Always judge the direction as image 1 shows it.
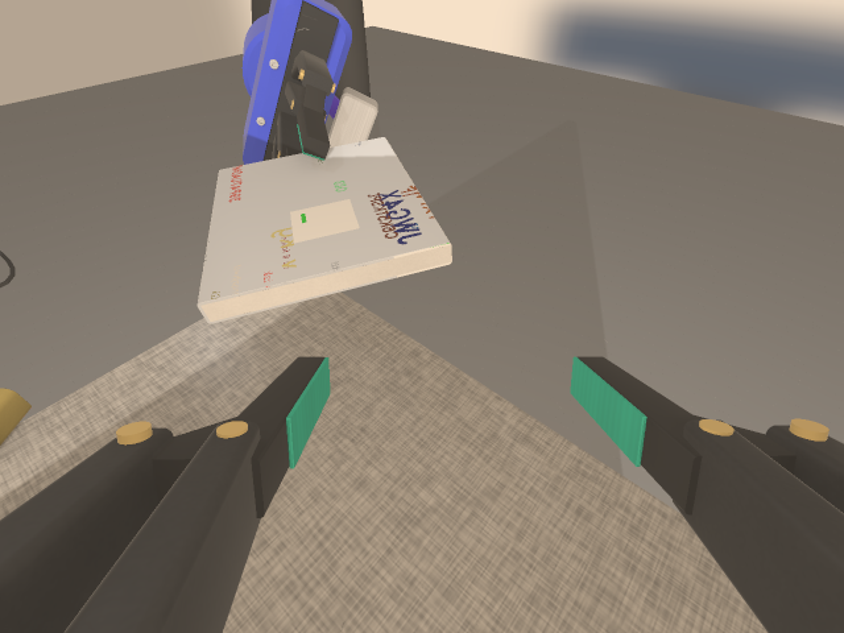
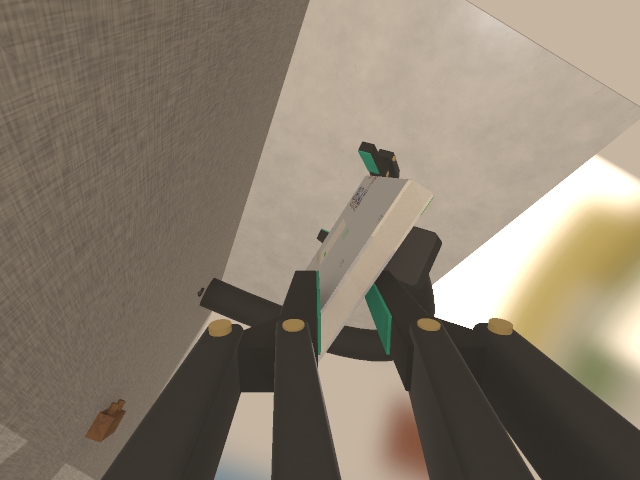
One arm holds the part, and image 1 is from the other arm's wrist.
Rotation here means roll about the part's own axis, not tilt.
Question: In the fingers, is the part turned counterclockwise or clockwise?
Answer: Counterclockwise
